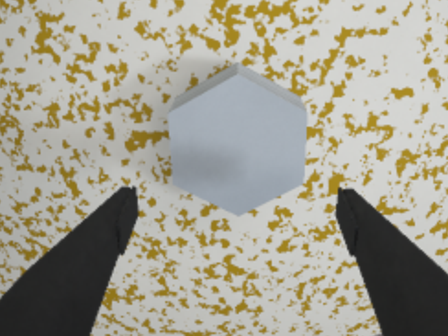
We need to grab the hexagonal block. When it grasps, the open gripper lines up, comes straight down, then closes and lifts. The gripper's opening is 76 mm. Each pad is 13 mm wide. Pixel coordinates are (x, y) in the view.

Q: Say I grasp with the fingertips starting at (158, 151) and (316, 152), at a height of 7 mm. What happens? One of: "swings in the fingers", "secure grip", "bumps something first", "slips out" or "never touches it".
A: secure grip
